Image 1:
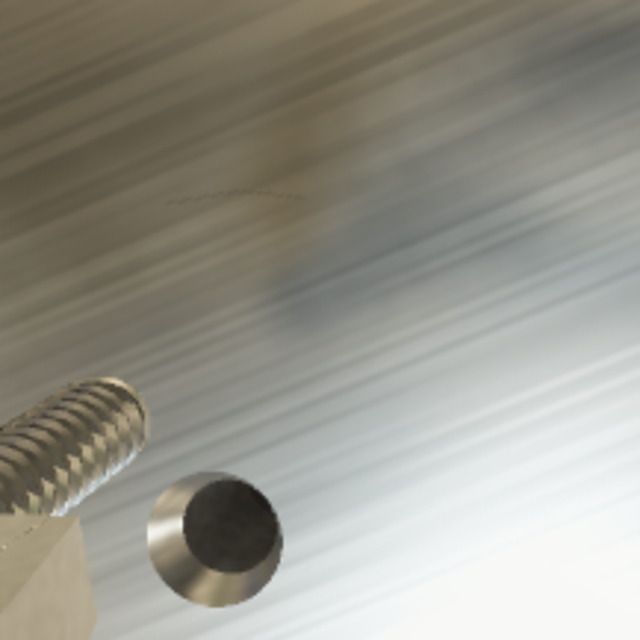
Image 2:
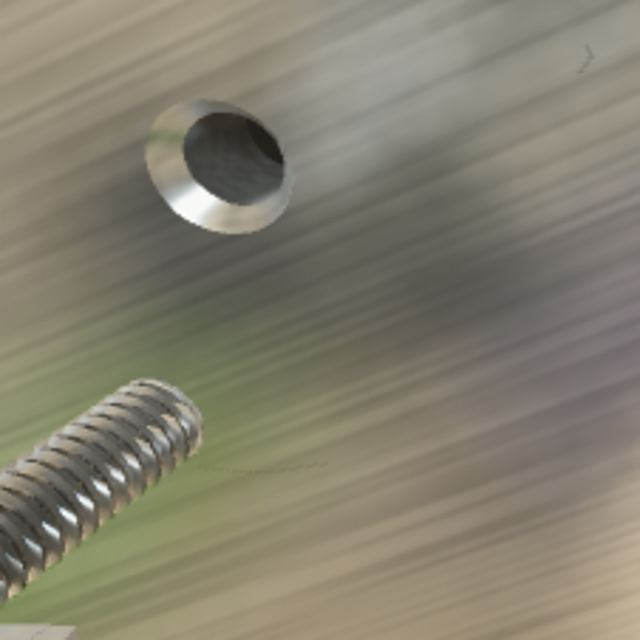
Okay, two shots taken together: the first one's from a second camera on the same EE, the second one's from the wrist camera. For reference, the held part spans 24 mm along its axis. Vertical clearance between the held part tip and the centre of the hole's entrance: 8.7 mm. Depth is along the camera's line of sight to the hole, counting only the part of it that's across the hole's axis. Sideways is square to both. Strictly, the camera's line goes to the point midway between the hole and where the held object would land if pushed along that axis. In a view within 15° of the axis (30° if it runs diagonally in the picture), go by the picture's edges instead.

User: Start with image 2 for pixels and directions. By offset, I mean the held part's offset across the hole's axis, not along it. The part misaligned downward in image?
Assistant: Yes

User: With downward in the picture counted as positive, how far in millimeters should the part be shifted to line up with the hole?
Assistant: -11 mm

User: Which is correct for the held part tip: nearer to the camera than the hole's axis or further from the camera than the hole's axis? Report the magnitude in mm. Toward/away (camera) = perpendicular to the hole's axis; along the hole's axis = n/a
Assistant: 7 mm further

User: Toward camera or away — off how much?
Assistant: 7 mm away from the camera.

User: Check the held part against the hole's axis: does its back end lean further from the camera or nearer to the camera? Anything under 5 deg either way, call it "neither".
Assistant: Further
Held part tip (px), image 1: (102, 421)
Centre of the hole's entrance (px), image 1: (214, 539)
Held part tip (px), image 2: (163, 417)
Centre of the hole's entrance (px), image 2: (219, 167)
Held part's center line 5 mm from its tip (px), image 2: (86, 474)
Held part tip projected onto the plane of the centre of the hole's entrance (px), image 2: (258, 337)
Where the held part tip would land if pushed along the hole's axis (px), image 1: (211, 356)
